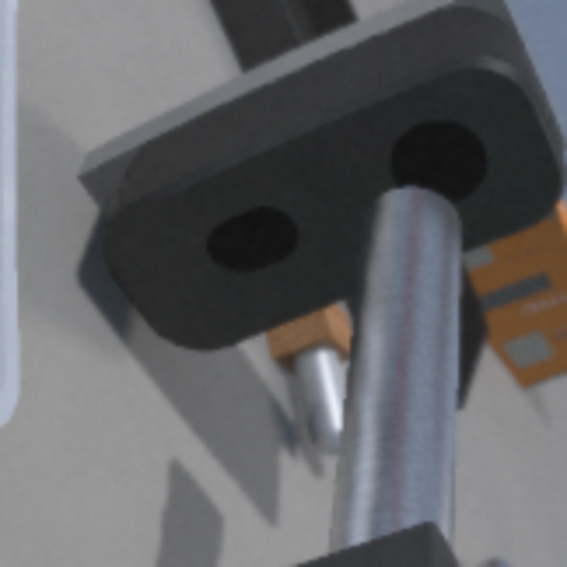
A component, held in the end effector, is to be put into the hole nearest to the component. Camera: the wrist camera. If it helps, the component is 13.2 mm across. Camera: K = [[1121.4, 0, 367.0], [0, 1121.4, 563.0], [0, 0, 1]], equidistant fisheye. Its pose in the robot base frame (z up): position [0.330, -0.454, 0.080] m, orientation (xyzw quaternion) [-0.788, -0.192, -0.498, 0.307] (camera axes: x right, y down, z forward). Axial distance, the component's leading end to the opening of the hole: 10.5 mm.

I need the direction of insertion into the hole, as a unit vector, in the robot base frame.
[0.00, 1.00, 0.00]
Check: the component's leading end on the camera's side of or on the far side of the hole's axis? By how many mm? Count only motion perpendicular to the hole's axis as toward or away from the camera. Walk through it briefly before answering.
Tip at [411, 226], hole at [438, 163]
Gap along the axis ≈ 10.5 mm
Pushed straight in, it lands at [409, 189]
Its miss has a component of 23.4 px away from the camera
Scale that way ≈ 6.1 px/mm
Offset = 23.4 / 6.1 = 3.8 mm
=> 3.8 mm to the far side
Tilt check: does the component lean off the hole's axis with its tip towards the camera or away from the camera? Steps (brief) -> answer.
If it were straight, the component would be seen about 30° from end-on
It's seen about 39° from end-on
Its tail end leans 39 - 30 = 9° away from the camera, so its tip points towards the camera
=> Towards
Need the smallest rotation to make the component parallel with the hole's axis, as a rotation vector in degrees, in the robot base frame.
[-7, 0, -6]
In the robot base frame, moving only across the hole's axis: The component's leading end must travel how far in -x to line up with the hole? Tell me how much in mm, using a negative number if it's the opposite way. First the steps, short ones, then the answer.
Move right ≈ 4.5 mm, along [0.33, 0.00, 0.95]
Move away from the camera ≈ -3.8 mm, along [0.95, 0.00, -0.33]
x: 4.5 × 0.33 + -3.8 × 0.95 = -2.1 mm
=> +2.1
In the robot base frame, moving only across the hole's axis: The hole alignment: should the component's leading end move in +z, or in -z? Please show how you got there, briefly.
Move right ≈ 4.5 mm, along [0.33, 0.00, 0.95]
Move away from the camera ≈ -3.8 mm, along [0.95, 0.00, -0.33]
z: 4.5 × 0.95 + -3.8 × -0.33 = 5.5 mm
=> +z
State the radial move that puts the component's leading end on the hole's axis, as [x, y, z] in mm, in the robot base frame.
[-2.2, 0.0, 5.5]
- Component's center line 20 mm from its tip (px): [405, 326]
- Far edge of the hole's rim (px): [442, 205]
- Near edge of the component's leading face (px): [407, 187]
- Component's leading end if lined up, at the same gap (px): [443, 198]
